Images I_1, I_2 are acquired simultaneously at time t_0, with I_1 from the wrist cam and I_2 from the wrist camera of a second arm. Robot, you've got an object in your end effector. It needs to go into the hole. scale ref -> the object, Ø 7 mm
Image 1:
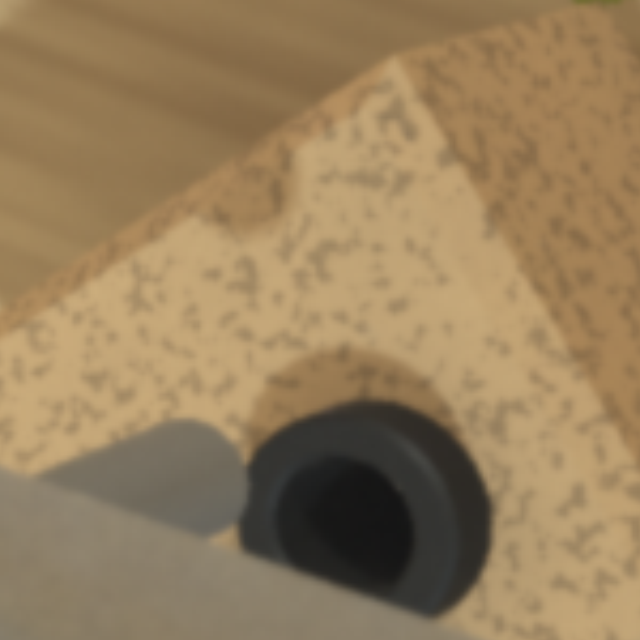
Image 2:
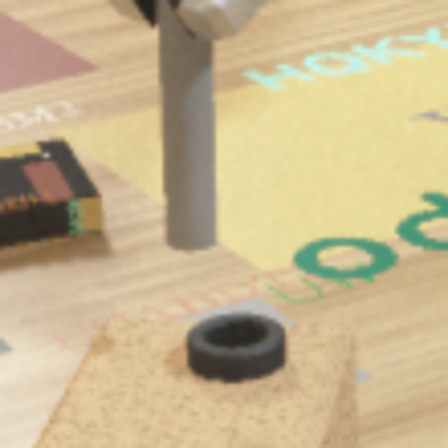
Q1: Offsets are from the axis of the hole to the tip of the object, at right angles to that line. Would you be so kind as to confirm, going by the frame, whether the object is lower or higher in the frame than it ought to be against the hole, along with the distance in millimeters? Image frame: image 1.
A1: Higher, 5.7 mm
